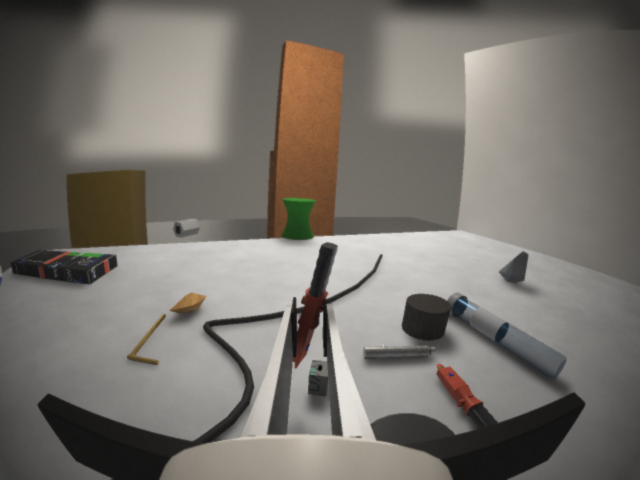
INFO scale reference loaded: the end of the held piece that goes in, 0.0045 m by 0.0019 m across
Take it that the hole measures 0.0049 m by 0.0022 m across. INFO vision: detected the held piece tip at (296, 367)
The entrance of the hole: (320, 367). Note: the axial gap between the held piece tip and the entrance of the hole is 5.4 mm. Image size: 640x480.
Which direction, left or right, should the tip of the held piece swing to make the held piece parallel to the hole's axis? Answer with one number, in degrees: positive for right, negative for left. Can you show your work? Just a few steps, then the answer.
Tip at (296, 367)
50 mm back along its center line: (323, 270)
If it were straight, that would be at (299, 266)
The difference has a component of 24.2 px right
At about 2.57 px/mm, that's 24.2 / 2.57 = 9.4 mm
Its upper end leans asin(9.4 / 50) = 11° that way, so its tip points left
Answer: 11

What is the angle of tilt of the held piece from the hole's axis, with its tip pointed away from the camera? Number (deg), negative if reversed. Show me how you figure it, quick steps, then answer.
If it were straight, the held piece would be seen about 51° from end-on
It's seen about 50° from end-on
Its upper end leans 51 - 50 = 1° towards the camera, so its tip points away from the camera
Answer: 1

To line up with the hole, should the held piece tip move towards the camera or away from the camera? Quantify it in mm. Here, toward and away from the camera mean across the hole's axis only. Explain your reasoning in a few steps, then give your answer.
Tip at (296, 367), hole at (320, 367)
Gap along the axis ≈ 5.4 mm
Pushed straight in, it lands at (295, 375)
Its miss has a component of 9.2 px towards the camera
Scale that way ≈ 1.28 px/mm
Offset = 9.2 / 1.28 = 7.2 mm
Answer: 7.2 mm away

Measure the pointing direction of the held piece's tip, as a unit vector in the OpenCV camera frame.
[-0.25, 0.94, 0.24]
